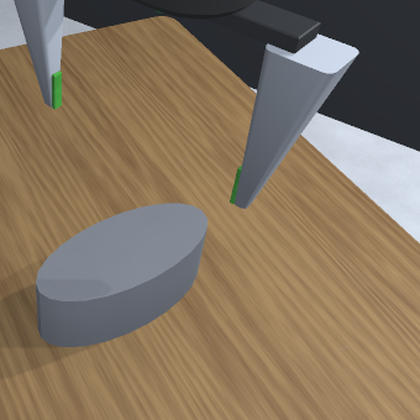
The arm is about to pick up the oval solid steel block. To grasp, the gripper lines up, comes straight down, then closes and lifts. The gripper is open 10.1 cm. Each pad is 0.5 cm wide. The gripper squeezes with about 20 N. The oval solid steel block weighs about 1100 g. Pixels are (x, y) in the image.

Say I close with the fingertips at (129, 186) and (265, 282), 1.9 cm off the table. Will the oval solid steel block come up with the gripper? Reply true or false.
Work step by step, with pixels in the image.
Way in: clear.
The fingers overlap it by 1.7 cm from their tips.
They meet a corner or a slope.
That's too steep for friction to hold.
Answer: false
